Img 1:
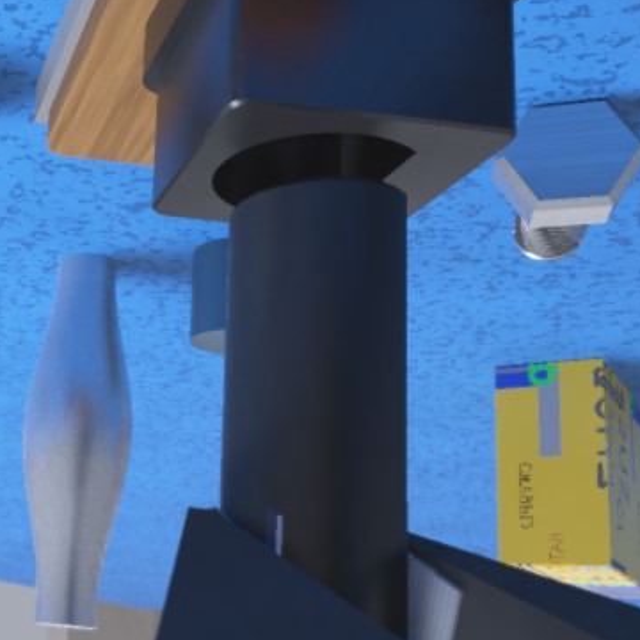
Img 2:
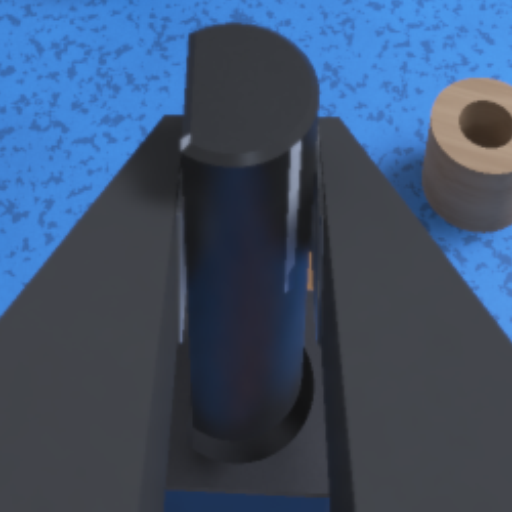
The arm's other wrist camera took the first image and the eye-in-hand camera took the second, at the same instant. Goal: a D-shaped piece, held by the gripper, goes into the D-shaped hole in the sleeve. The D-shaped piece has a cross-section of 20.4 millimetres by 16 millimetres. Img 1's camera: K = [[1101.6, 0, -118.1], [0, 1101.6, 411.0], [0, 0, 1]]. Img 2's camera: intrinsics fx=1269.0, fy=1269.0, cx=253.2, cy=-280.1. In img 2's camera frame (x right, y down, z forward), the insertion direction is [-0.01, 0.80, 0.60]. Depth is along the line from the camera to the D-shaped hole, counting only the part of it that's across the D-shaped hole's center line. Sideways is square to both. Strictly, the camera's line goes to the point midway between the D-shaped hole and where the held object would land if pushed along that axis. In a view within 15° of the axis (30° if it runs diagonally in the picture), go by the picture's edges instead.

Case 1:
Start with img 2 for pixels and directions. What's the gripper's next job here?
It's lined up and straight, so slide it straight in.
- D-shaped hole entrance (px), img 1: (315, 179)
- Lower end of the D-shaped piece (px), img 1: (321, 209)
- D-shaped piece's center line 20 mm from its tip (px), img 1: (319, 377)
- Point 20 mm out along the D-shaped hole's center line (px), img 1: (312, 344)
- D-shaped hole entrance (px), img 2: (238, 382)
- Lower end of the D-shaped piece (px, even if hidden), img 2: (234, 372)
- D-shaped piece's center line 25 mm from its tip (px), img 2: (234, 284)
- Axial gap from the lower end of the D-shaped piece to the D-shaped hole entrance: 4 mm
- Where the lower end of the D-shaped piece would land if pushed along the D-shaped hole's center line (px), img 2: (234, 385)
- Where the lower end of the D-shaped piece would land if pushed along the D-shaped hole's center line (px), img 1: (322, 178)
